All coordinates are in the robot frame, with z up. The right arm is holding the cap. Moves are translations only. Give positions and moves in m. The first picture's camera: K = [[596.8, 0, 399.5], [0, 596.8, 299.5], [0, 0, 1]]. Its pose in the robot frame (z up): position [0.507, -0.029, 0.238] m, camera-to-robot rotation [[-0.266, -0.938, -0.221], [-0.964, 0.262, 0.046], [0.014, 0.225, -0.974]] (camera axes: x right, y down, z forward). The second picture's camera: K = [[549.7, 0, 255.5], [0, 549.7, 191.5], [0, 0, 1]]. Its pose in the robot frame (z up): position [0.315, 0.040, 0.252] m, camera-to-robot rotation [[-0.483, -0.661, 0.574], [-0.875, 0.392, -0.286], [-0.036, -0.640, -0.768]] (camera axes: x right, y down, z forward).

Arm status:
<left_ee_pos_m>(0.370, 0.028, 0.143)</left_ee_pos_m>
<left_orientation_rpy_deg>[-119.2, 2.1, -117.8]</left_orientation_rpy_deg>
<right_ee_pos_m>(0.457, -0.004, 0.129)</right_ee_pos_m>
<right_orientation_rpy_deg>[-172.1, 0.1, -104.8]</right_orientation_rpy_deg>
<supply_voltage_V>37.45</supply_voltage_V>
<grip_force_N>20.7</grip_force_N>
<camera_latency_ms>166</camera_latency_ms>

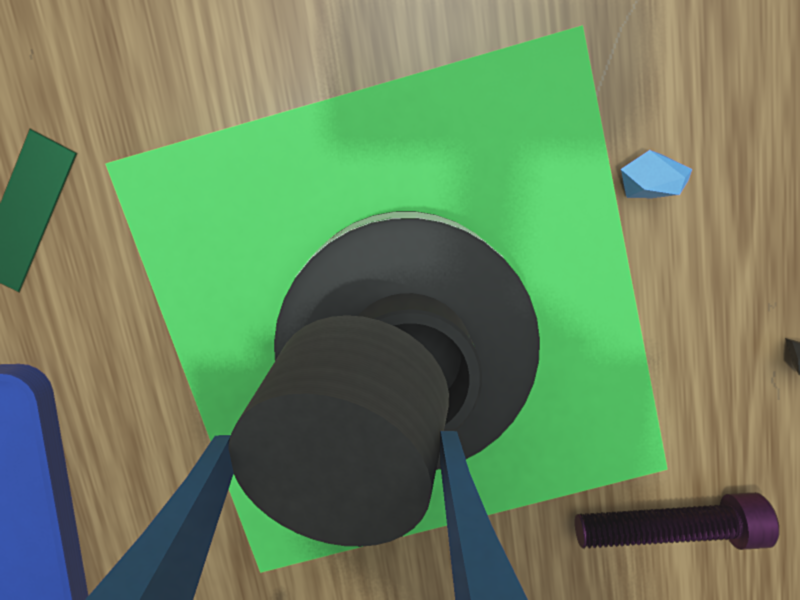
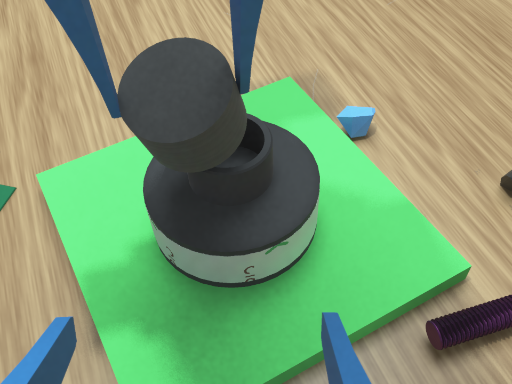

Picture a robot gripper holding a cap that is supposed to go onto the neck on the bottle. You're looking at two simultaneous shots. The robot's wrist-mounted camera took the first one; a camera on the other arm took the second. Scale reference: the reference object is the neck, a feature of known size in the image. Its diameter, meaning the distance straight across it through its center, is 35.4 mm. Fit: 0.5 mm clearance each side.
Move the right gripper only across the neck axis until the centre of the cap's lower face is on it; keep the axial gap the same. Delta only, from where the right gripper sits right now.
(-0.005, -0.010, 0.000)
